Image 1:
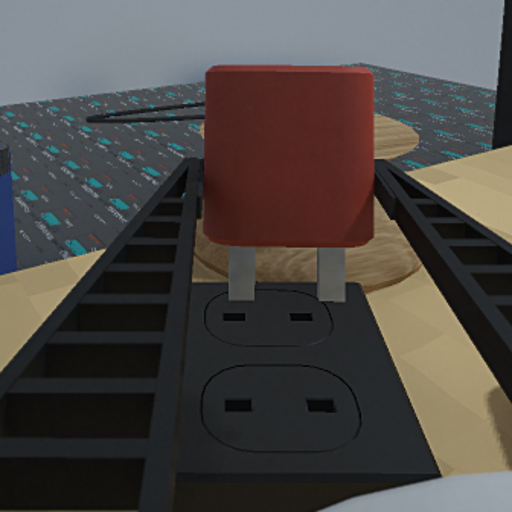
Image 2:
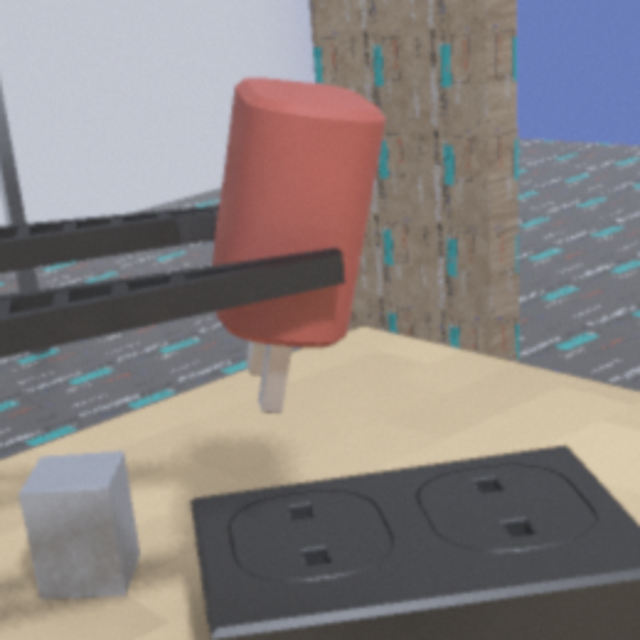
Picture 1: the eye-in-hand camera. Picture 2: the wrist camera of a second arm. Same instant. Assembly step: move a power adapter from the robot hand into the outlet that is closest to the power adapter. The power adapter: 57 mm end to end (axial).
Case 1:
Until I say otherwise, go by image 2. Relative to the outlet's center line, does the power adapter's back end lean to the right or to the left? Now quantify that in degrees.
right, 14°
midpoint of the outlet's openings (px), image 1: [279, 404]
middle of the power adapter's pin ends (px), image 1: [286, 300]
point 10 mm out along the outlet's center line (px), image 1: [280, 370]
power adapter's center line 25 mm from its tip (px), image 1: [286, 197]
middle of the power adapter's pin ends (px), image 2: [262, 389]
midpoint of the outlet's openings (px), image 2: [308, 532]
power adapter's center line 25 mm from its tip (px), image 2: [281, 267]
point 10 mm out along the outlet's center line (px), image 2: [304, 490]
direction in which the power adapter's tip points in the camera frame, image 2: [-0.11, 0.89, 0.44]
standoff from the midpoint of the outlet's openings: 33.8 mm
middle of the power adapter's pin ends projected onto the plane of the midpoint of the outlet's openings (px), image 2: [278, 537]
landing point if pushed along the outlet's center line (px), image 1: [282, 422]
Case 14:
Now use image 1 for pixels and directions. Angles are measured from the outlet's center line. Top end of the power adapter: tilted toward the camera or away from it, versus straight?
Away
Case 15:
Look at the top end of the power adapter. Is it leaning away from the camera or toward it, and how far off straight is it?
Away from the camera, 14 degrees
